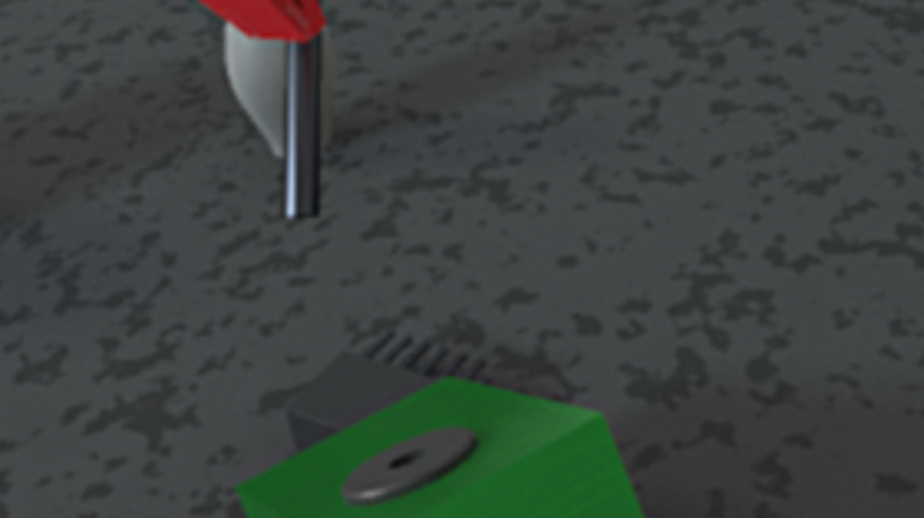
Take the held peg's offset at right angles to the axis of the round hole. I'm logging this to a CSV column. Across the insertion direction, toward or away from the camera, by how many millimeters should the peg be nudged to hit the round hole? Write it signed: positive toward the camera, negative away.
3

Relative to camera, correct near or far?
Near

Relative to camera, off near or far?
Far

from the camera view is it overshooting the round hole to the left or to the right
to the left

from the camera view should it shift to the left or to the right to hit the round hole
to the right

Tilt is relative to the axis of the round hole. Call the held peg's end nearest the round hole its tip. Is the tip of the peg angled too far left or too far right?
Too far left

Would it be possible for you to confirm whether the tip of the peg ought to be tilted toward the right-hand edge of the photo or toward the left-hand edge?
It ought to be tilted toward the right-hand edge.

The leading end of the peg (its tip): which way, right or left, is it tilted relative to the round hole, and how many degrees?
Left, 22.7°

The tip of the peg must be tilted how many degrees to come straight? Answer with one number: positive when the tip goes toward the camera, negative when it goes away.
-11.7°
